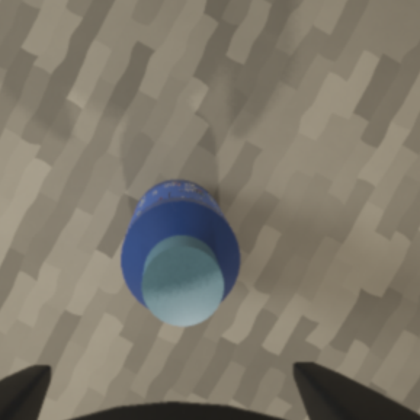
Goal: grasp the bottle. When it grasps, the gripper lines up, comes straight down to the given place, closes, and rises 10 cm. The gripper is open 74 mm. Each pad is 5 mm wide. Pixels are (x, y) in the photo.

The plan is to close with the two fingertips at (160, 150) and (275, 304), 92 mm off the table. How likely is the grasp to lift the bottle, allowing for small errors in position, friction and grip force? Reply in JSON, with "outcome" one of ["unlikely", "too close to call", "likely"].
{"outcome": "unlikely"}
